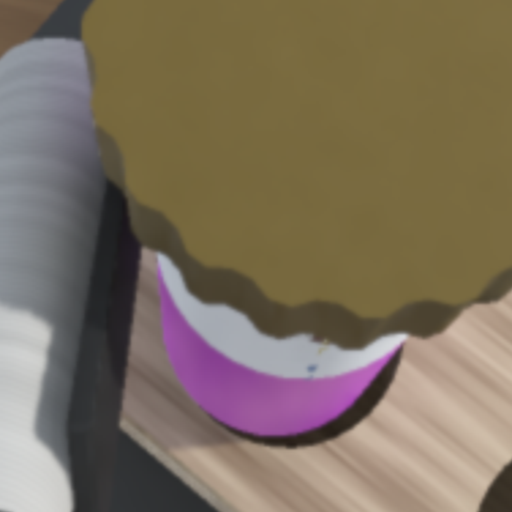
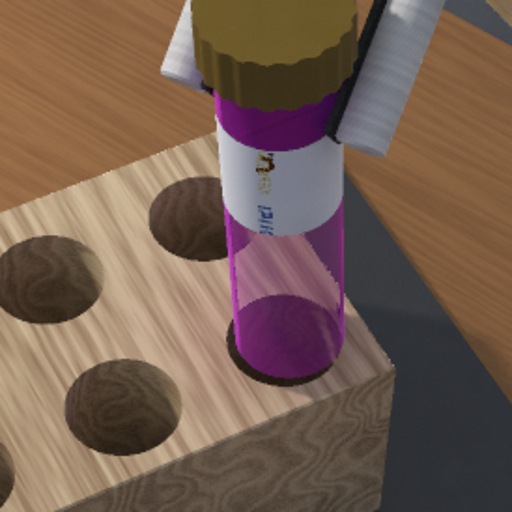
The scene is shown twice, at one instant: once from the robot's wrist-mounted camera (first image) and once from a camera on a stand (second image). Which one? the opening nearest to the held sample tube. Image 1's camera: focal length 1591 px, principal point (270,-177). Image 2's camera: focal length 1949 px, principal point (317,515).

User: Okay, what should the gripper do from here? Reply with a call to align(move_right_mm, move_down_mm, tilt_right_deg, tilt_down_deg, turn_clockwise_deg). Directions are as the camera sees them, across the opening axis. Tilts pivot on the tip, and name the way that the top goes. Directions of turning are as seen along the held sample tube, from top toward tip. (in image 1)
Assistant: align(1.7, 0.3, -3, 0, 0)
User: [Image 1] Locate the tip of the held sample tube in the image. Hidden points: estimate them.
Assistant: (274,316)
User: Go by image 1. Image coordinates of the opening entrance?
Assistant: (287,322)
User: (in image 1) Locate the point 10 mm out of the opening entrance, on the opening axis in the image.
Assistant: (288,309)
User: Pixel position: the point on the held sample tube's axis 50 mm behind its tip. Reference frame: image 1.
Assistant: (300,229)
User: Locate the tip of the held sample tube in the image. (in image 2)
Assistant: (289,337)
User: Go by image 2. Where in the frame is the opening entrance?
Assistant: (284,339)
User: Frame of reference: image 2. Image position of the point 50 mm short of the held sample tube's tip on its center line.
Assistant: (283,200)
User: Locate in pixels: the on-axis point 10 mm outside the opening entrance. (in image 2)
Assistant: (284,315)
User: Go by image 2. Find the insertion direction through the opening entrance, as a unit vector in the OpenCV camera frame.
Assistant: [-0.03, 0.53, 0.85]
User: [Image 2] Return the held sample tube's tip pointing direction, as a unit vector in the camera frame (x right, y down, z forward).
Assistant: [0.02, 0.54, 0.84]
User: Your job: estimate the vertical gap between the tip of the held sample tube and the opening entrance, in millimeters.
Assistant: 2.5 mm
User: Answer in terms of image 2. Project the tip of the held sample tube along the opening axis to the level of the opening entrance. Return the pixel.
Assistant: (289,343)
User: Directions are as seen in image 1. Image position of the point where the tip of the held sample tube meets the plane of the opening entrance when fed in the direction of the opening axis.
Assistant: (274,320)
